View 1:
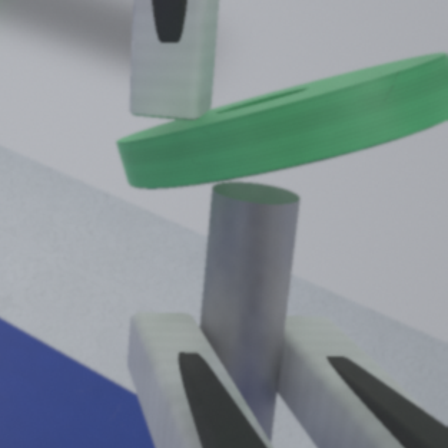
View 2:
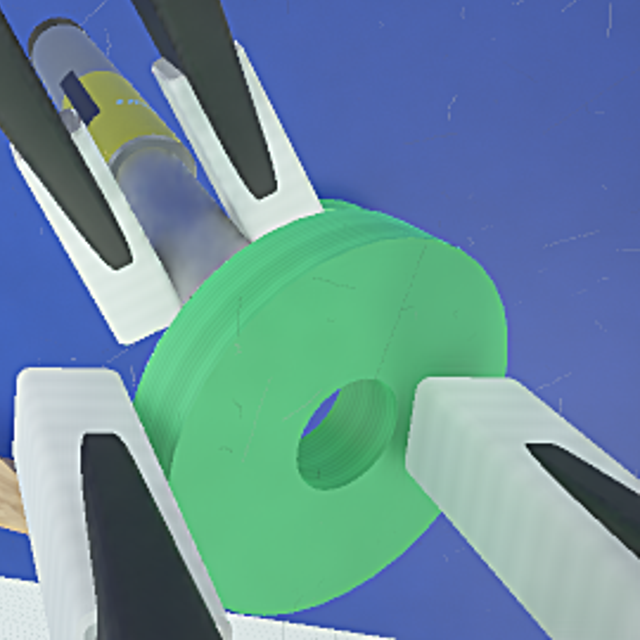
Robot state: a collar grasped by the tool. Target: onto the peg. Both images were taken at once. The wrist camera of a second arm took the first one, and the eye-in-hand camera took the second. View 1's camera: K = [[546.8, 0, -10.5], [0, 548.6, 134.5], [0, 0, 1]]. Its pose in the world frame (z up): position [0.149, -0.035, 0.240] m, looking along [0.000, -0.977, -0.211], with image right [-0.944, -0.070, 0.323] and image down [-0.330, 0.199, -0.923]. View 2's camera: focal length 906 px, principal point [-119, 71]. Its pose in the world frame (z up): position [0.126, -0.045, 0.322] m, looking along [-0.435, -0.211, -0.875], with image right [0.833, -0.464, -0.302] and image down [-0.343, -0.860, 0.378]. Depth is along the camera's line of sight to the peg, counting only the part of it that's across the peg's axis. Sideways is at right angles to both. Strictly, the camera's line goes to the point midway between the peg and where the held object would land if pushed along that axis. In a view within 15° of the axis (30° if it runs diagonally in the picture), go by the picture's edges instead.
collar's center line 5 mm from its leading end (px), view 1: [264, 115]
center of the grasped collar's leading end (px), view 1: [274, 147]
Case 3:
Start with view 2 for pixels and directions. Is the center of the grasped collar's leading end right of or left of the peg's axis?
left
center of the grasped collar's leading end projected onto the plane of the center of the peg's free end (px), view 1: [269, 197]
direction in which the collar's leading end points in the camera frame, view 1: [0.28, 0.96, -0.03]
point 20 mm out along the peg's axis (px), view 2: [367, 486]
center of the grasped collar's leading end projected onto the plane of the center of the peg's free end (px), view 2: [267, 353]
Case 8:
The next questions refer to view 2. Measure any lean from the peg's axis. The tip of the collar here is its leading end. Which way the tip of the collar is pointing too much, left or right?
It points too much to the left.
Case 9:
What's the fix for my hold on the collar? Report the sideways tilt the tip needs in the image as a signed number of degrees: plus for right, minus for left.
16.0°
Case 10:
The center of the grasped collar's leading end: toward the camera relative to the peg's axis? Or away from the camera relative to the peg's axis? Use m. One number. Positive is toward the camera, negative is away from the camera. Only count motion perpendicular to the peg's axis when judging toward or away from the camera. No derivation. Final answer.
0.0029
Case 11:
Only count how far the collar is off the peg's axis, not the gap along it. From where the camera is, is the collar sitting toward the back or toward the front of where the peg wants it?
front
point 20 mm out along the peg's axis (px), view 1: [267, 65]
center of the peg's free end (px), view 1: [254, 192]
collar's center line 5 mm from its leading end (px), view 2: [331, 421]
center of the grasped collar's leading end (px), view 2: [295, 393]
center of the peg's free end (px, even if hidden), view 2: [284, 368]
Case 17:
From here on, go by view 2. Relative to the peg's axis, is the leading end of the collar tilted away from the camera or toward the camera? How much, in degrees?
toward, 13.4°
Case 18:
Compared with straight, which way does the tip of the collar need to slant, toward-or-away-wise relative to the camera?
Away from the camera
